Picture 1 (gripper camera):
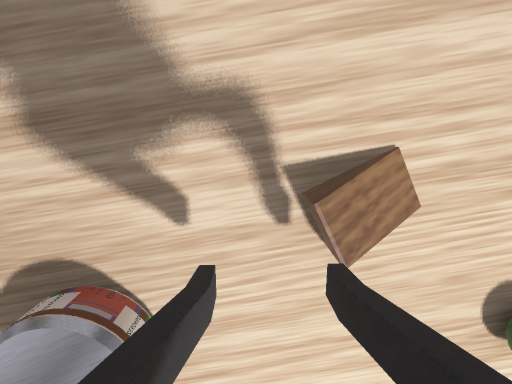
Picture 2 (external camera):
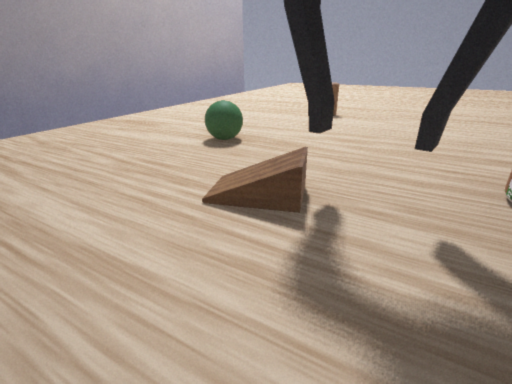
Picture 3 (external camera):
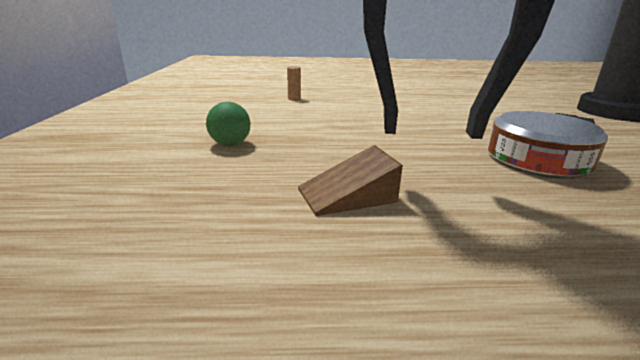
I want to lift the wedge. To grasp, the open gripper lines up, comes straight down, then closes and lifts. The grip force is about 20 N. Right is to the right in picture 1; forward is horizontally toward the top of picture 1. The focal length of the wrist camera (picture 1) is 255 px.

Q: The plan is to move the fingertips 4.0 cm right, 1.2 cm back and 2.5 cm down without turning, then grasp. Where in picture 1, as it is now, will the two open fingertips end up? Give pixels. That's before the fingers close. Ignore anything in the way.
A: (292, 275) and (381, 274)

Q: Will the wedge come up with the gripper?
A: No
